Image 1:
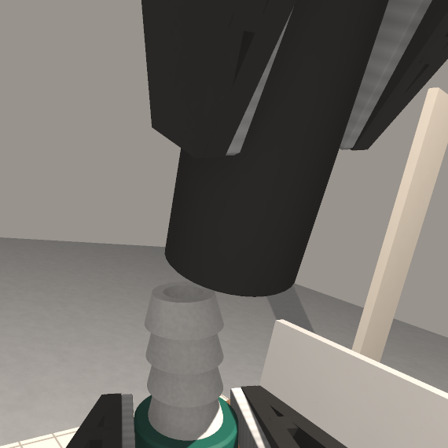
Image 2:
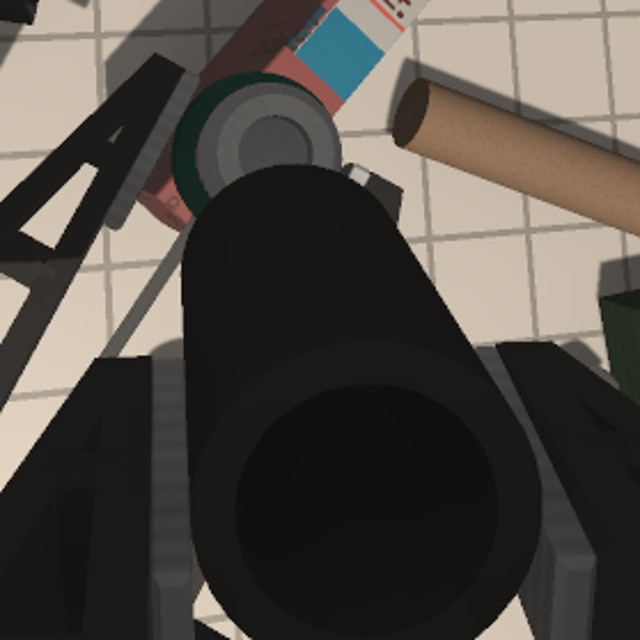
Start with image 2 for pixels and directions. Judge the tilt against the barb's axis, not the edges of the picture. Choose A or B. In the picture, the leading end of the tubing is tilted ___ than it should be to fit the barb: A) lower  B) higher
B
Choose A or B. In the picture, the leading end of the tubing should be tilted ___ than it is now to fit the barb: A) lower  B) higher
A
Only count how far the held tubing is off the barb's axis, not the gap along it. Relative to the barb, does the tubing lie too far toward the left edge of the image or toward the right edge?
It lies too far toward the right edge.
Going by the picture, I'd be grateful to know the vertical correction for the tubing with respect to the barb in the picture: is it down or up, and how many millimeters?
Up, 11 mm
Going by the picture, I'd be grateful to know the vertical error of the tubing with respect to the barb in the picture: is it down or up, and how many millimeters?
Down, 11 mm
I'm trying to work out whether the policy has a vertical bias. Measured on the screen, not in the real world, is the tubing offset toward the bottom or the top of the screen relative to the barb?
Bottom
